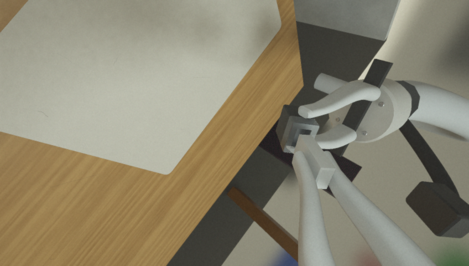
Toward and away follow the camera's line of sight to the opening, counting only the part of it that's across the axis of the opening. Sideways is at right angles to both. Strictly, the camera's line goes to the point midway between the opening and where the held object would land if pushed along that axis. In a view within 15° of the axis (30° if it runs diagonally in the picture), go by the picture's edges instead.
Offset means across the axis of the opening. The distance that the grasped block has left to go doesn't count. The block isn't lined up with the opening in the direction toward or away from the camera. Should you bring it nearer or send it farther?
Nearer
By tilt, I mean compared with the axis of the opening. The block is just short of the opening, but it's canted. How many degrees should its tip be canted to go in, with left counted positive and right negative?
-3°
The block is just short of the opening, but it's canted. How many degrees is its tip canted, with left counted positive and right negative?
+3°
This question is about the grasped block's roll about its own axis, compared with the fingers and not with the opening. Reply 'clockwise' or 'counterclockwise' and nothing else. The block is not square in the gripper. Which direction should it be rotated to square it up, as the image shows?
counterclockwise
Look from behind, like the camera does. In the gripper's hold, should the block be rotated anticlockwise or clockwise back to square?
It should be rotated anticlockwise by 6 degrees.
